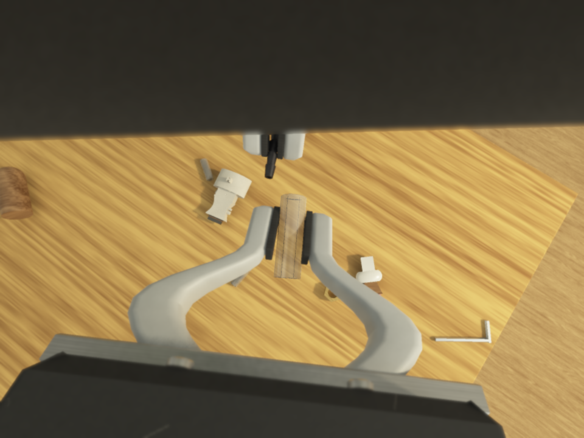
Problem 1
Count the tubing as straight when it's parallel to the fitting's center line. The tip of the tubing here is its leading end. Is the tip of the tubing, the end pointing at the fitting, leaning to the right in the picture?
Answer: No
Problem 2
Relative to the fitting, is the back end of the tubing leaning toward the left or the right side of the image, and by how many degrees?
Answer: Toward the right side, 4 degrees
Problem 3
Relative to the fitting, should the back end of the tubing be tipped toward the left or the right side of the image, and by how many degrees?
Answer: Toward the left side, 4 degrees
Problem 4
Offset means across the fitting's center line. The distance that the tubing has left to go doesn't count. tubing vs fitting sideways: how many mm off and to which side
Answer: 10.2 mm, right
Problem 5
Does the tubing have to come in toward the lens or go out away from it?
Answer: out
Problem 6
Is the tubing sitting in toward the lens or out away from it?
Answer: in
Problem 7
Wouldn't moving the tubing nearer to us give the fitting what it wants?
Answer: No
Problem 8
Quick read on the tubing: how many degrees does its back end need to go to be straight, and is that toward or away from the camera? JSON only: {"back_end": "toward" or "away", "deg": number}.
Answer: {"back_end": "toward", "deg": 4}
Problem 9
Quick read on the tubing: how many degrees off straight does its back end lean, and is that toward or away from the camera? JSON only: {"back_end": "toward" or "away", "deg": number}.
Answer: {"back_end": "away", "deg": 4}
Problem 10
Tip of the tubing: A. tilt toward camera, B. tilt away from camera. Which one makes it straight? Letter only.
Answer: B
